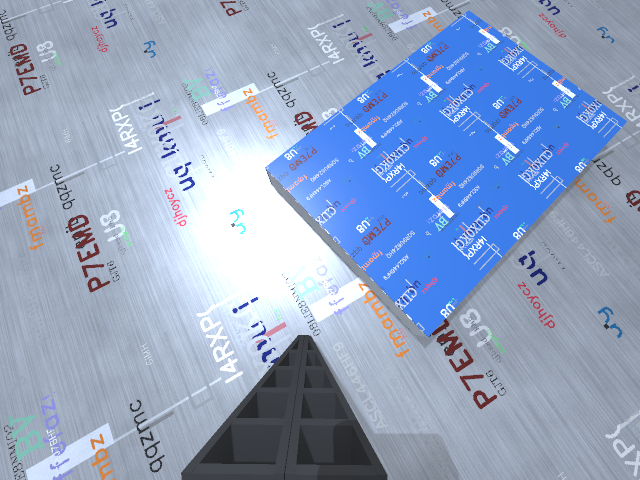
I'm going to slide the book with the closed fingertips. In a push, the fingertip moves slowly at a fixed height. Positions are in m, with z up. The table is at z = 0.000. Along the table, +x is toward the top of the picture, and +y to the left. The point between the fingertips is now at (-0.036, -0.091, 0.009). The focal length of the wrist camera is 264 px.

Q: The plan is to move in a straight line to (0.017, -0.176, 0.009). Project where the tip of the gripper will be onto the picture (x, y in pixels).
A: (434, 262)

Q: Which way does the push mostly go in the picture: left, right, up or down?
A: right

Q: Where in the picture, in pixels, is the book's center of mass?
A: (444, 153)

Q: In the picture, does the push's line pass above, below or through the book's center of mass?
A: Below it

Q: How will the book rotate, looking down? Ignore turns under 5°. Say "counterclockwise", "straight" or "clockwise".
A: counterclockwise
